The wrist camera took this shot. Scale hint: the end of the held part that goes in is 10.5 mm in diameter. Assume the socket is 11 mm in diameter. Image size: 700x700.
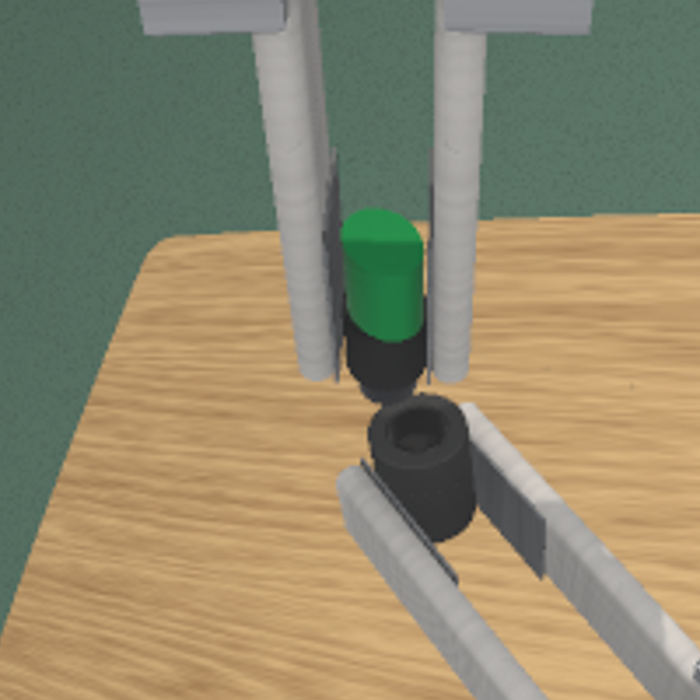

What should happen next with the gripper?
Tilt the held part's tail end 5 deg left and 9 deg away from the camera, pivoting on its tip. Move the held part 3.8 mm right and 0.7 mm toward the camera. Then slide it straight in.
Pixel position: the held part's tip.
(387, 382)
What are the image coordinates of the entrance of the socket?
(417, 428)
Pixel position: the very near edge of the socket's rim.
(421, 450)
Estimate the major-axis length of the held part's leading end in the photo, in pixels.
56
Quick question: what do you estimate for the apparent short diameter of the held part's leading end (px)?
45
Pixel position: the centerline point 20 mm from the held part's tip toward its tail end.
(385, 310)
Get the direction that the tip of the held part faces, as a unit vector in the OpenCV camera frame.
[0.03, 0.58, 0.82]
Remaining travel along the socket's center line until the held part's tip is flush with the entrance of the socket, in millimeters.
12.6 mm
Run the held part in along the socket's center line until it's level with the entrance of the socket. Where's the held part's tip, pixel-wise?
(396, 429)
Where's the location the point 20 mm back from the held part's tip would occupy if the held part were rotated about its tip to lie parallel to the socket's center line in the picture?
(372, 298)
